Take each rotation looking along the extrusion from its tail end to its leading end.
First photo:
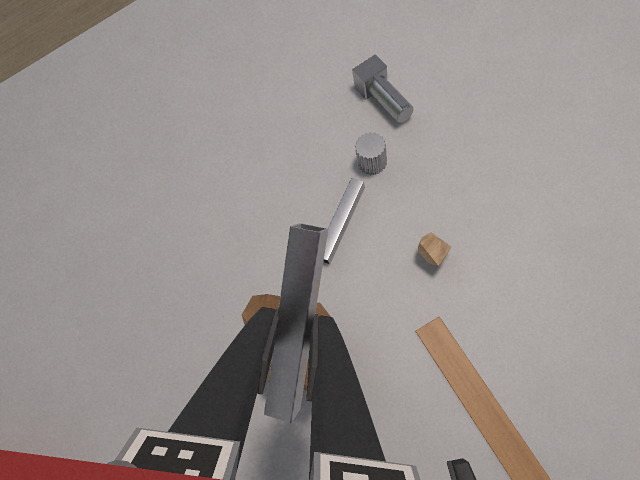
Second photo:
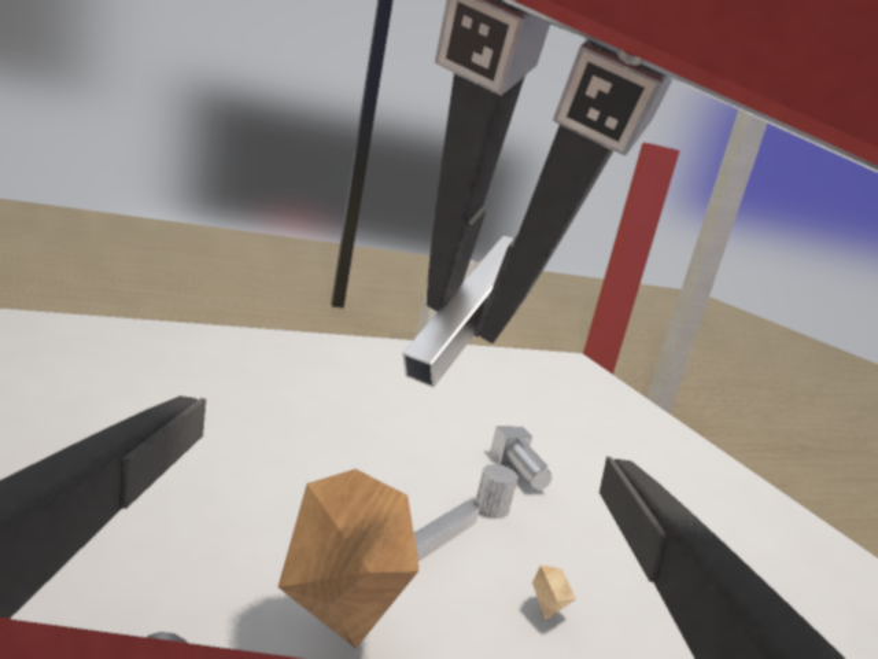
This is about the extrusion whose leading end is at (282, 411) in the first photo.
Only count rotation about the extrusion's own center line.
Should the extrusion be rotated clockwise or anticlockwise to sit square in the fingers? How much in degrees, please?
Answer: anticlockwise, 16.3°
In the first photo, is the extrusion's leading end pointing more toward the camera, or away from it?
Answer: away
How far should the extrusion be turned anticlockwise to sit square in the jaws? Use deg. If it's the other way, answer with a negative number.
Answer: 16.3
